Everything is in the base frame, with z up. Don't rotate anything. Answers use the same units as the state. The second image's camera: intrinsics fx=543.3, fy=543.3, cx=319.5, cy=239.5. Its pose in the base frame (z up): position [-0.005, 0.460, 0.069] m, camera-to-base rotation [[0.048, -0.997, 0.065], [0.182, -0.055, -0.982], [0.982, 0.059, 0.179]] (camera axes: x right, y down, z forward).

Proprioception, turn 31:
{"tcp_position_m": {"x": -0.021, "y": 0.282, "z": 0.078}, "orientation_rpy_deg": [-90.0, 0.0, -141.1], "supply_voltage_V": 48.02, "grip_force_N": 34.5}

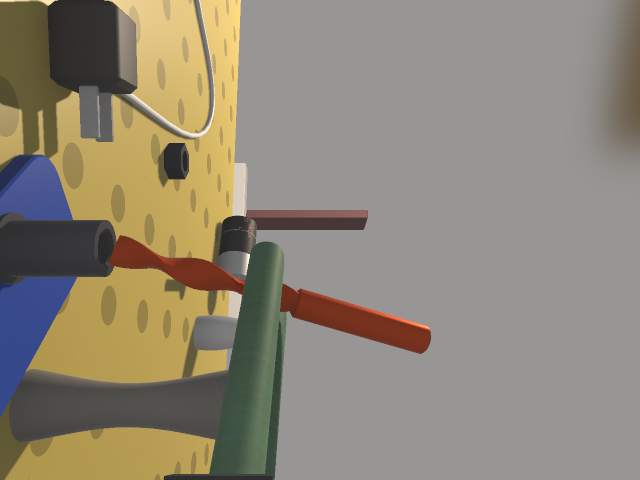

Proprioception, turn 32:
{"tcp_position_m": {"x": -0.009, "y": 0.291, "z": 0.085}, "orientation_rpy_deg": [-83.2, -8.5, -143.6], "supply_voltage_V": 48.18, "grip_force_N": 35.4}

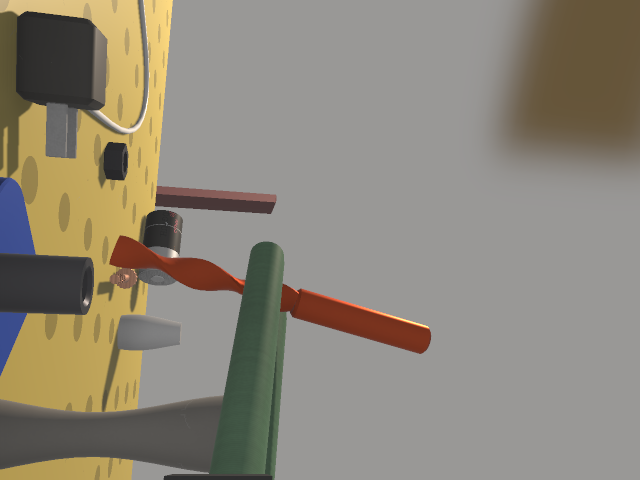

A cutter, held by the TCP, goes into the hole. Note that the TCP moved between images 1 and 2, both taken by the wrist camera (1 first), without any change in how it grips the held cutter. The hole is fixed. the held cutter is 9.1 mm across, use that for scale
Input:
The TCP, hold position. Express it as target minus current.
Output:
{"x": 0.000, "y": 0.000, "z": 0.000}
